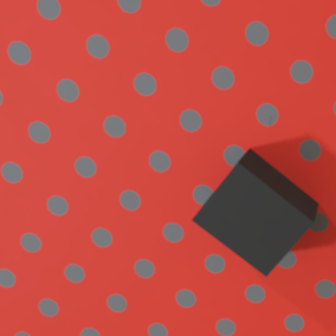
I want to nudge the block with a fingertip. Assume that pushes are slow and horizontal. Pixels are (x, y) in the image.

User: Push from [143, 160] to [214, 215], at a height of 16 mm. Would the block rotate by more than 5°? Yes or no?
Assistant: Yes
